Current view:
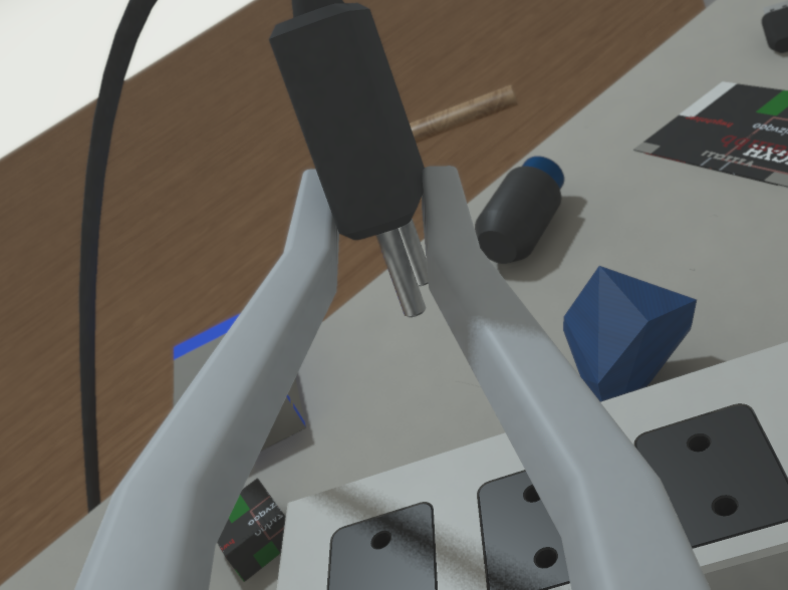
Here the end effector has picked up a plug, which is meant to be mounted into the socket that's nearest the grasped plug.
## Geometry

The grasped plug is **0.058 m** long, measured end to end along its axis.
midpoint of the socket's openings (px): [539, 524]
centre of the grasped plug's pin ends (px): [419, 297]
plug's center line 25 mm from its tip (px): [377, 178]
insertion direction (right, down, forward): [0.41, 0.80, 0.43]
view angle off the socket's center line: 43°
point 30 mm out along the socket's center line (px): [493, 432]
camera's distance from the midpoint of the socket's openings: 22.9 cm
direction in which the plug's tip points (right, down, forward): [0.33, 0.93, 0.16]
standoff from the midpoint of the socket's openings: 69 mm
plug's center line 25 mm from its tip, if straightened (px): [367, 194]
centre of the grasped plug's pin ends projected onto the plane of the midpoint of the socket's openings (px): [537, 529]

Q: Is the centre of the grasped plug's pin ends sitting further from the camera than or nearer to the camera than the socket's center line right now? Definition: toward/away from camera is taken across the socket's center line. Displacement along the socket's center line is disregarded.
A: nearer

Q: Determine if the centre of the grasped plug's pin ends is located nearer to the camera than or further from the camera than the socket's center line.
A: nearer

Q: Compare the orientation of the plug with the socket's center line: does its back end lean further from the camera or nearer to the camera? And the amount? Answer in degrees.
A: 16° further

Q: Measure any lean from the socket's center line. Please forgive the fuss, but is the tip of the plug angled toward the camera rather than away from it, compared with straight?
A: Yes

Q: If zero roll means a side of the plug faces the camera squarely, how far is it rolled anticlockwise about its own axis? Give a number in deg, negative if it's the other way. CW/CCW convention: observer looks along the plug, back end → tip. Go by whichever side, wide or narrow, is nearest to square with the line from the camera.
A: -10

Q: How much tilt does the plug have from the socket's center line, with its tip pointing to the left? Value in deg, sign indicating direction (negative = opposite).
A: 7

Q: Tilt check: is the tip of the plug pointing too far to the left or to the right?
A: left

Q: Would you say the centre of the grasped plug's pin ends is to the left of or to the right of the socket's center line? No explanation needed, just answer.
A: left

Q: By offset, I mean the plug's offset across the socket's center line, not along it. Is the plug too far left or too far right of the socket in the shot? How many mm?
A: Left, 1 mm
